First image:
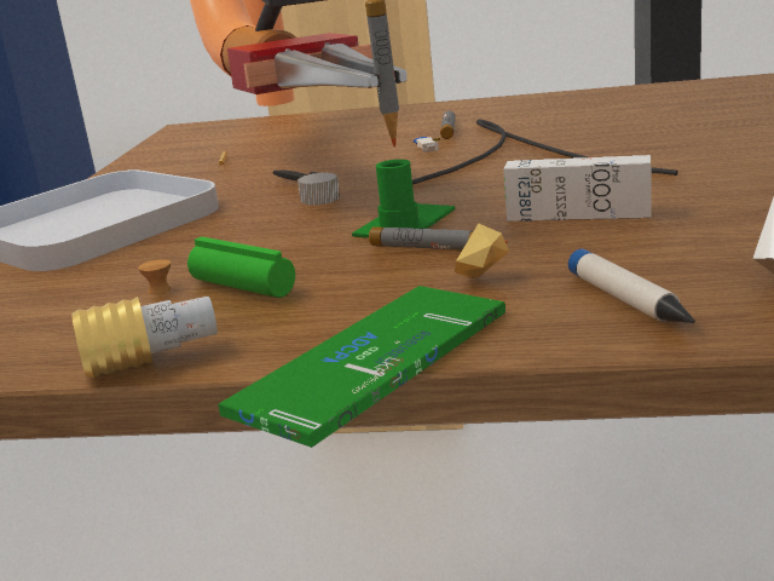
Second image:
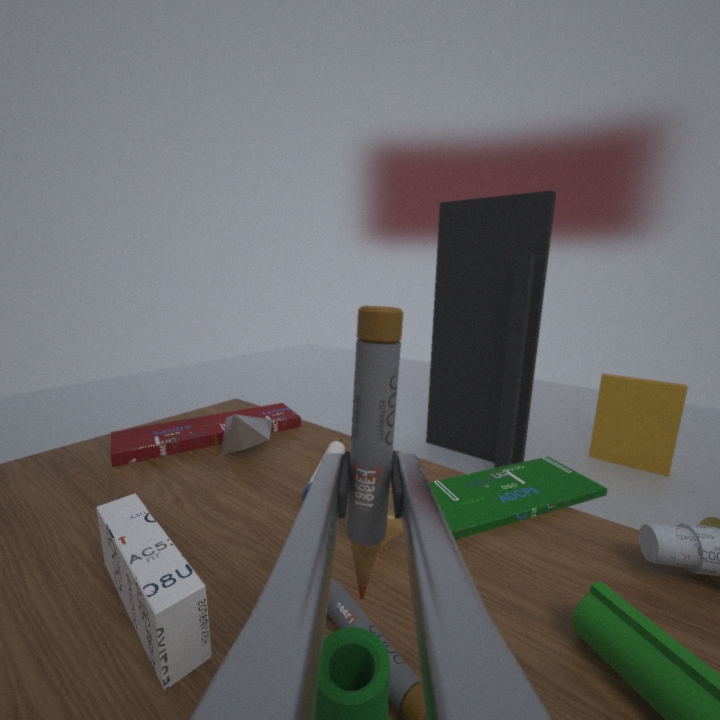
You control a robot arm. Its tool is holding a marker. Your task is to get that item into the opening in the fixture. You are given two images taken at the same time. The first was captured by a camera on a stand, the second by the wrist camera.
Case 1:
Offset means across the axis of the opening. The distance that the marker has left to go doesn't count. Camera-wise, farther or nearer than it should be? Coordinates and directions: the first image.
Nearer
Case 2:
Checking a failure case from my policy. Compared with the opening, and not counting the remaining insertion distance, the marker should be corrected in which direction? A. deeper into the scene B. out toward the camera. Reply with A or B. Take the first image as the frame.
A
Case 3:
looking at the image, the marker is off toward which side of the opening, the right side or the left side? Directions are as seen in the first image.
the right side
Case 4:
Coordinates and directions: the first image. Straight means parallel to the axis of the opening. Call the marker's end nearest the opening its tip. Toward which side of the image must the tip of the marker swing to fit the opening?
Left
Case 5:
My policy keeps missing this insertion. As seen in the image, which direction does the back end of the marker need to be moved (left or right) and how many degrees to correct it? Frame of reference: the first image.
Right, 2 degrees
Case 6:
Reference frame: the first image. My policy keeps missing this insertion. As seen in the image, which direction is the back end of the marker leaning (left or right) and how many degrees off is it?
Left, 2 degrees
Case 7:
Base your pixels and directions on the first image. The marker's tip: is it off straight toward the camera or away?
Away, by 2°.
